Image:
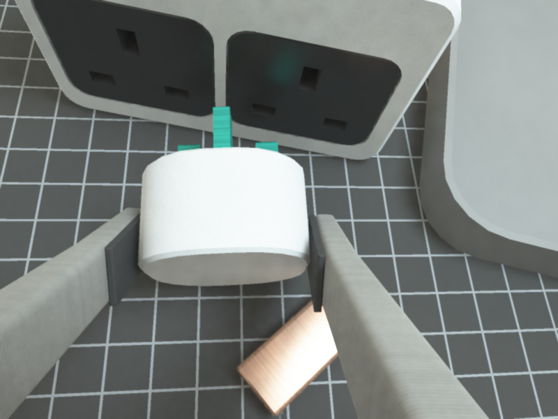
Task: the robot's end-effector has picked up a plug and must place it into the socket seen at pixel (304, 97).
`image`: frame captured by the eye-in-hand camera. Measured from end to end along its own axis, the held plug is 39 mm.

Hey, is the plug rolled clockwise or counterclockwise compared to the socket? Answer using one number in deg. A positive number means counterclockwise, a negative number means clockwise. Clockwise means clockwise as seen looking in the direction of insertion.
+5
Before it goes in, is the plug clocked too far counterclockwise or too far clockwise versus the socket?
counterclockwise
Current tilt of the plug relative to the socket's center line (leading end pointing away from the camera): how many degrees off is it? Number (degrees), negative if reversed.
-4
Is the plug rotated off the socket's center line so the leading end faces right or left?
Left
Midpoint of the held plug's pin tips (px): [225, 129]
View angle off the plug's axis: 60°
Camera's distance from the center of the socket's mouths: 12.6 cm
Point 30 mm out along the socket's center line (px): [290, 191]
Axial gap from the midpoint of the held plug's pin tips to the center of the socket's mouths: 14.2 mm
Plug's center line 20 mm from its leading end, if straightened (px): [209, 194]
